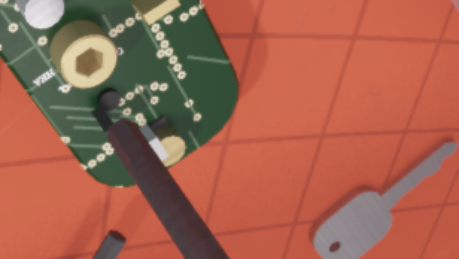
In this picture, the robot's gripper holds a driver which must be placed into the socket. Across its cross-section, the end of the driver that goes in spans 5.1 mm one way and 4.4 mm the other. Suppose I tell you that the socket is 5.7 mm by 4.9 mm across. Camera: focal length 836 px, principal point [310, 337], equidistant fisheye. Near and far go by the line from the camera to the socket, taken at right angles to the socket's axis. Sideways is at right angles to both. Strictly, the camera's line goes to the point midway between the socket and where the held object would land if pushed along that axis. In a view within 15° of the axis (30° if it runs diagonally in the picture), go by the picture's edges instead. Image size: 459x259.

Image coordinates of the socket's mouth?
[90, 62]

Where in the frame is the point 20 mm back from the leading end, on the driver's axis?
[170, 205]

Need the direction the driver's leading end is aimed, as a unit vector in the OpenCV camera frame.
[-0.51, -0.70, 0.51]

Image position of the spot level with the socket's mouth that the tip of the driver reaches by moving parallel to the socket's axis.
[78, 70]

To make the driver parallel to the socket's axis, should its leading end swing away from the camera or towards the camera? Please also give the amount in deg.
2° away

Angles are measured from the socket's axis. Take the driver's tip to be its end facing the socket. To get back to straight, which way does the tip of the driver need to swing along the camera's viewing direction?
Away from the camera
